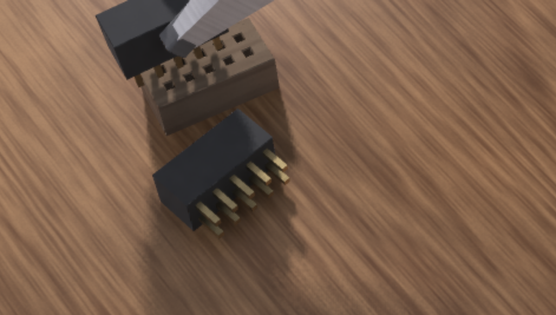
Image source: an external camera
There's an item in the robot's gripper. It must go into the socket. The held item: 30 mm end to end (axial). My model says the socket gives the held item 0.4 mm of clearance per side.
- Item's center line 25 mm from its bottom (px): (160, 15)
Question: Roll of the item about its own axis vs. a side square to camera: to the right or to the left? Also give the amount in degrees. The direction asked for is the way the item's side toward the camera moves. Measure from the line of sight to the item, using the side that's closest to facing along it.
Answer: Right, 9 deg
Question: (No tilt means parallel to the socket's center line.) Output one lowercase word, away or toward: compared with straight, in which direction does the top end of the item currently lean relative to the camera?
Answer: toward
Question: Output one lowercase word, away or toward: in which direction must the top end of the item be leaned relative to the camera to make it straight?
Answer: away
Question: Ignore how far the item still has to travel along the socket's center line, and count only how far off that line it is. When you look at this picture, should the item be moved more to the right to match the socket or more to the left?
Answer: right
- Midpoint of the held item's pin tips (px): (175, 58)
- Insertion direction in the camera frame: [0.02, 0.50, 0.86]
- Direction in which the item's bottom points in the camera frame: [0.07, 0.46, 0.89]
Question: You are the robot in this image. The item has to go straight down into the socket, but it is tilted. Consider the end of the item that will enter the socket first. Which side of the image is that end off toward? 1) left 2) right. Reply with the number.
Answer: 2
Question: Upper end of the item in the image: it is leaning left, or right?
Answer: left
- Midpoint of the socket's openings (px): (204, 61)
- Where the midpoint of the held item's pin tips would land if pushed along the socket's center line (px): (176, 63)
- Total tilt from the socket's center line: 4 deg
